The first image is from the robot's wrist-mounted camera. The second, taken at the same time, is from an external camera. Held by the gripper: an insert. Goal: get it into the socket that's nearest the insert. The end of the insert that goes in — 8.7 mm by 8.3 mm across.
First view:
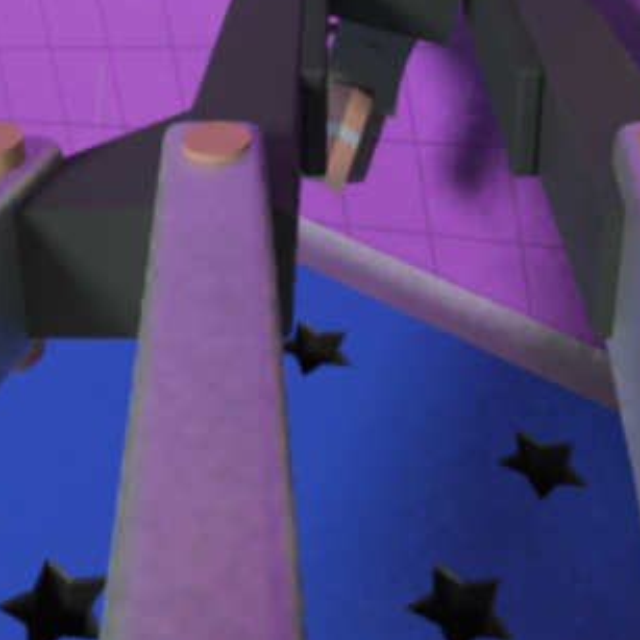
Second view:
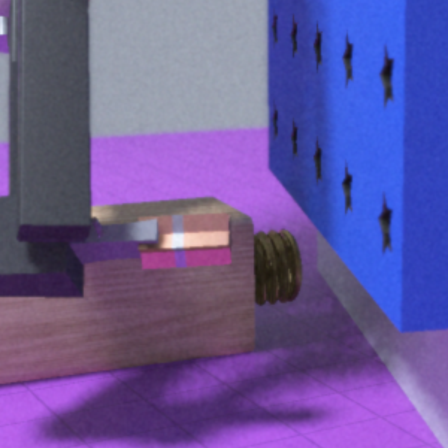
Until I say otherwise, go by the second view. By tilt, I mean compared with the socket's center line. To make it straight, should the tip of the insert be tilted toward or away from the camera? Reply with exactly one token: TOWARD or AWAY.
AWAY
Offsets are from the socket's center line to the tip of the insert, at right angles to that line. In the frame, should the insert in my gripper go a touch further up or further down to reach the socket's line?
up
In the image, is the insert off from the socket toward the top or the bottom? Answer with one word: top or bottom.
bottom
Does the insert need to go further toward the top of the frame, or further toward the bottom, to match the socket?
Further toward the top
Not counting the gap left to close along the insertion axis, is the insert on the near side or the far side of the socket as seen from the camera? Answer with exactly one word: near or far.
near
